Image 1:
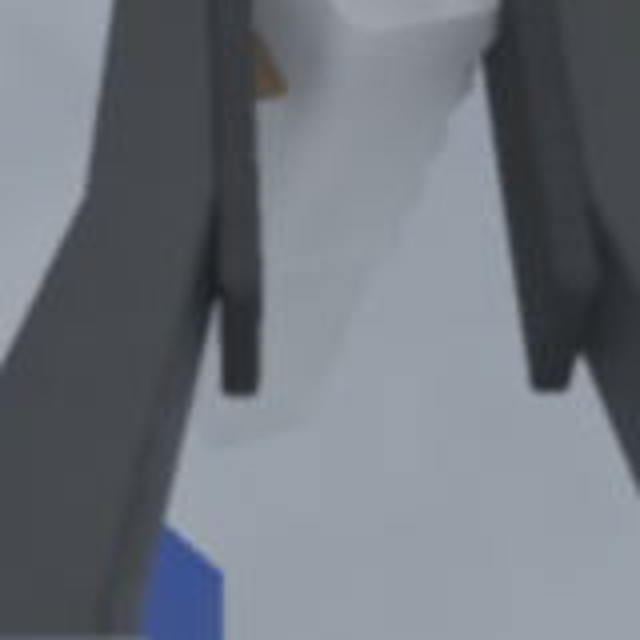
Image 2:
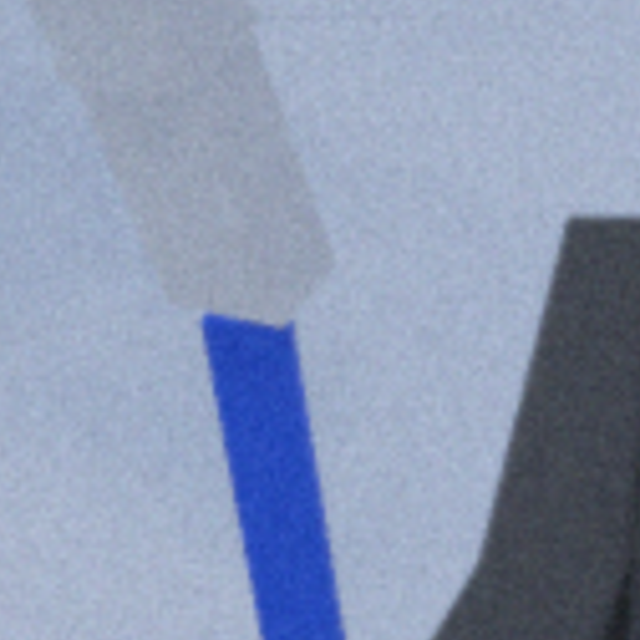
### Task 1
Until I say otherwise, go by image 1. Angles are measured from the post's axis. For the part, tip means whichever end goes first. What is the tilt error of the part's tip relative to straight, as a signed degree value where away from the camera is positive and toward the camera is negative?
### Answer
-2°
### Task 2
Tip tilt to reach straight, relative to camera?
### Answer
2° away from the camera.
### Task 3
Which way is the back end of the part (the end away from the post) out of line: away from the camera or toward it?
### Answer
Away from the camera
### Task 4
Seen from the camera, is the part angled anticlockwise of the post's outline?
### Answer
No
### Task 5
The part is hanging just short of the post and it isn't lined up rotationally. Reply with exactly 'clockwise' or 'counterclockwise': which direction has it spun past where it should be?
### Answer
clockwise
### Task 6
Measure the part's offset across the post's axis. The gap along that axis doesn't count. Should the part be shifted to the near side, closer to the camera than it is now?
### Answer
Yes
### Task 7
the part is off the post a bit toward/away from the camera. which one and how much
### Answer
away, 11 mm
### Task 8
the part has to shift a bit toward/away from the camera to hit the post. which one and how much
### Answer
toward, 11 mm
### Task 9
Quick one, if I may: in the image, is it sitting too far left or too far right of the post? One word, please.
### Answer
right
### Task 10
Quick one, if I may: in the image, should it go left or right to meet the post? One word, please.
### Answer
left
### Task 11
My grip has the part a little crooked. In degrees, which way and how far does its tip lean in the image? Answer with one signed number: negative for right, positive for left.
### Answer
11°
